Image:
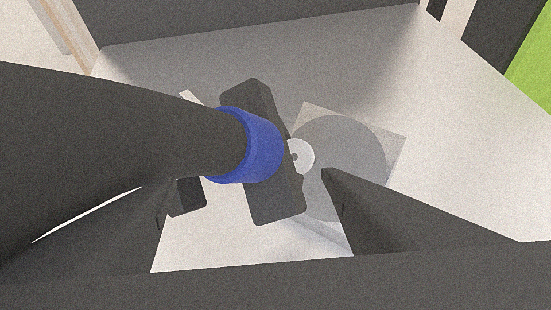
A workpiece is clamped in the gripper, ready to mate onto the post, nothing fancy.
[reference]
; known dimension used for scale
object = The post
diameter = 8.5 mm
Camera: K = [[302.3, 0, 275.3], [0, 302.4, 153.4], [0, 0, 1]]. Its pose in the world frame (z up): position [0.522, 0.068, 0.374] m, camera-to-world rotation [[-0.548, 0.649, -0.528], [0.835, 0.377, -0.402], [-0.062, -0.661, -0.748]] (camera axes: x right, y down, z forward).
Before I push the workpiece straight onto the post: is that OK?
Yes. It's lined up and straight, so slide it straight on.
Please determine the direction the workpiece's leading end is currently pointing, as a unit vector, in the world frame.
[-0.66, 0.00, -0.75]
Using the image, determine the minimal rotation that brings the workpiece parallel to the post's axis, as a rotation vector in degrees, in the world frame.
[0, 0, 0]
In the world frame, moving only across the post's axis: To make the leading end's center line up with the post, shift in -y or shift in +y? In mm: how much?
0 mm
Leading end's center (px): x=296, y=157
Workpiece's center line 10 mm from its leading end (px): x=293, y=156
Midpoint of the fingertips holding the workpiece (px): x=295, y=157
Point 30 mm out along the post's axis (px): x=287, y=155
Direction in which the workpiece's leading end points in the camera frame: [0.41, 0.07, 0.91]
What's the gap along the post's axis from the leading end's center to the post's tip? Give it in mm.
Unclear from this far: about 0 to 16 mm. A closer look would settle it.
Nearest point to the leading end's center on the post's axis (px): x=297, y=157
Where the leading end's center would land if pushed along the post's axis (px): x=297, y=157
